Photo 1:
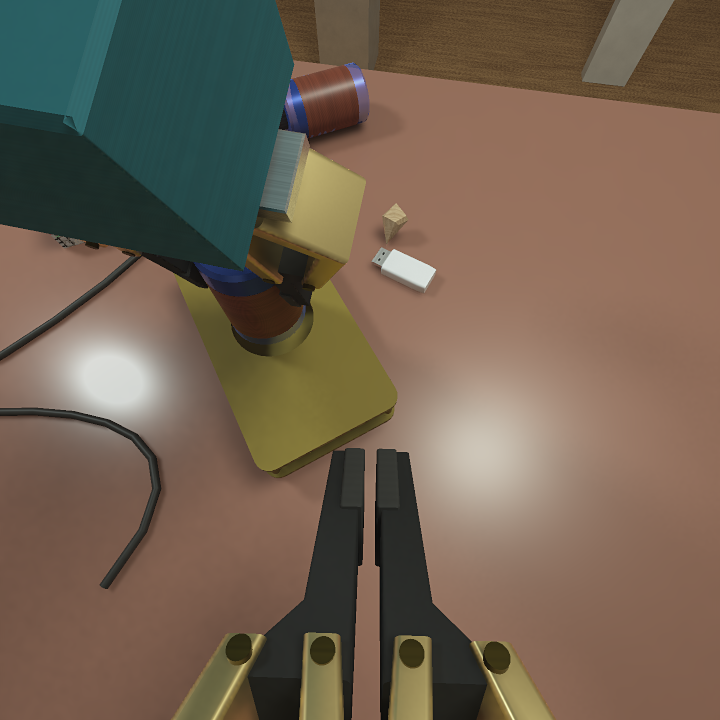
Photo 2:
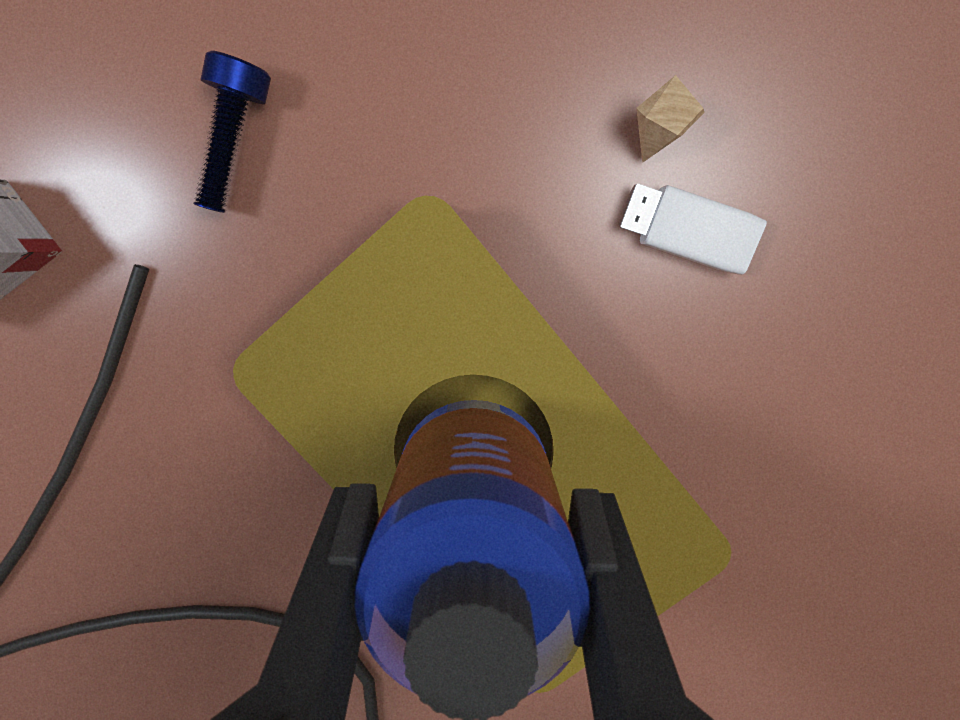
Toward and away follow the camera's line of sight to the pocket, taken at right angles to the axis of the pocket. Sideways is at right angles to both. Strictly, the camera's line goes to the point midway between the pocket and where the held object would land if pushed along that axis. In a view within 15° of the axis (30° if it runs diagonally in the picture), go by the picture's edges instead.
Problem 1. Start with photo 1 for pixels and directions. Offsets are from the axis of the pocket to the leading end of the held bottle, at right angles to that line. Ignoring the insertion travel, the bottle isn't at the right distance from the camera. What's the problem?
It's too close to the camera.
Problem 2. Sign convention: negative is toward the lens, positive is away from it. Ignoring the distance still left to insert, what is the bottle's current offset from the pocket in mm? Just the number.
-1.1
